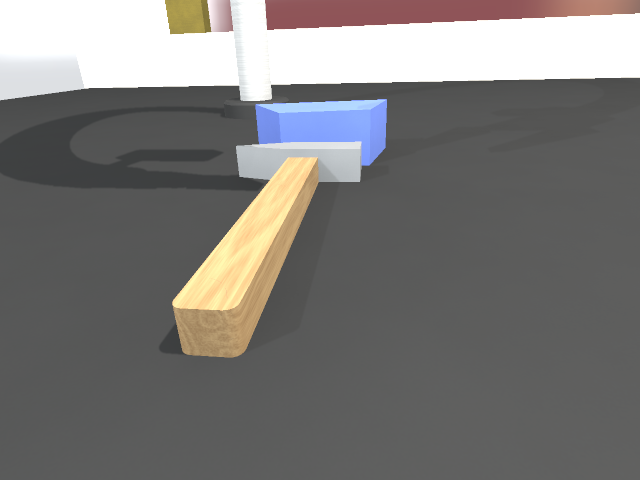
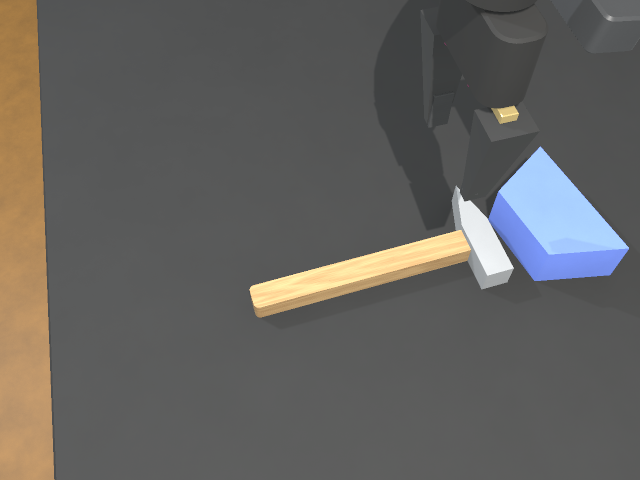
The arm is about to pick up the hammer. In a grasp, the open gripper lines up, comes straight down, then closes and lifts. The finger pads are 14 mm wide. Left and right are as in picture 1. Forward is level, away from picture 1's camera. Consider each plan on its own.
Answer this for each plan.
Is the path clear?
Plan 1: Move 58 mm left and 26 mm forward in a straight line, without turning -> Yes
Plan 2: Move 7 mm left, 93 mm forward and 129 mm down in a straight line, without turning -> No
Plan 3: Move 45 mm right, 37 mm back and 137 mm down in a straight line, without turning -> No
